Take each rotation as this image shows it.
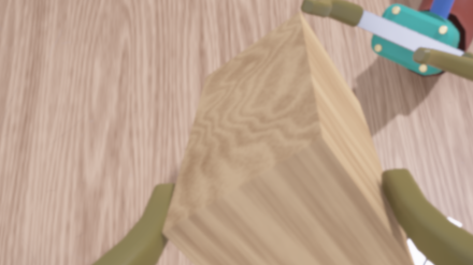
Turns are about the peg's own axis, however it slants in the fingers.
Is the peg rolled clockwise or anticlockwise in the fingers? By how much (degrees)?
31 degrees anticlockwise

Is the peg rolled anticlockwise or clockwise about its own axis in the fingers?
anticlockwise
